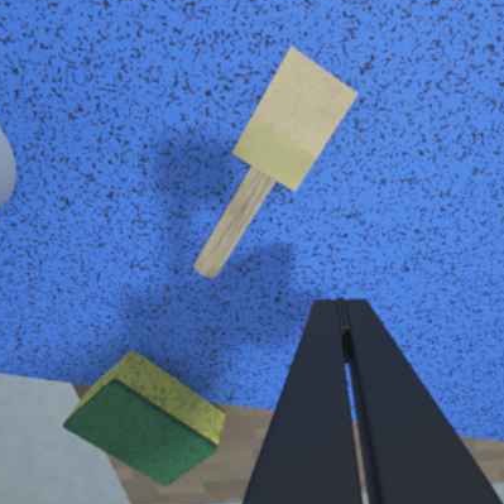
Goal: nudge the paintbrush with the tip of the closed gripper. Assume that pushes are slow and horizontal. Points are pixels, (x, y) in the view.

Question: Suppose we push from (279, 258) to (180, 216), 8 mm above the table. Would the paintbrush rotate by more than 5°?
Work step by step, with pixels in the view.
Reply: In the view, it goes mostly left.
The center of mass is at (269, 163).
The push's line passes below the center of mass.
Pushing left, below the center of mass, turns it clockwise.
Answer: Yes.
